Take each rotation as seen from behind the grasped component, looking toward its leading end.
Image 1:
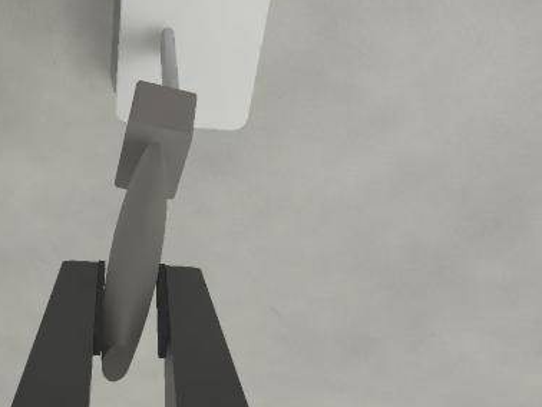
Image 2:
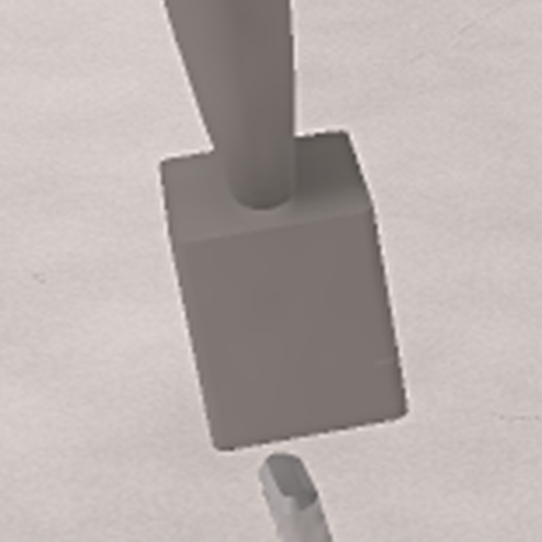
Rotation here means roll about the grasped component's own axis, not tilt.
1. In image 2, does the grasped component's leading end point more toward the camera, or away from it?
away

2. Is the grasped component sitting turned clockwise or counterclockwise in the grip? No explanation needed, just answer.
clockwise
